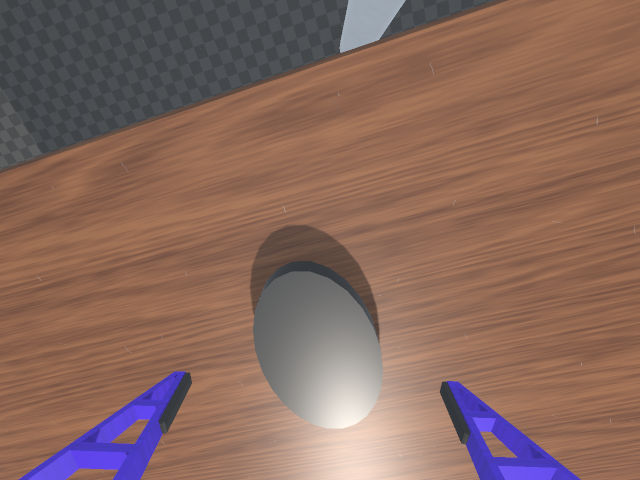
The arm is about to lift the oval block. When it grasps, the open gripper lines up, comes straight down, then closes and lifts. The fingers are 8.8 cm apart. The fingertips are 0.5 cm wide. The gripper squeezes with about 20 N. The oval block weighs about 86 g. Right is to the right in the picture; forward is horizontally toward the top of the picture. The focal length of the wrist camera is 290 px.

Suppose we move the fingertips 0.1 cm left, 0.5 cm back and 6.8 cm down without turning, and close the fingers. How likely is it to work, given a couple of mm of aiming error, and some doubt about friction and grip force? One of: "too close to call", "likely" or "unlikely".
too close to call
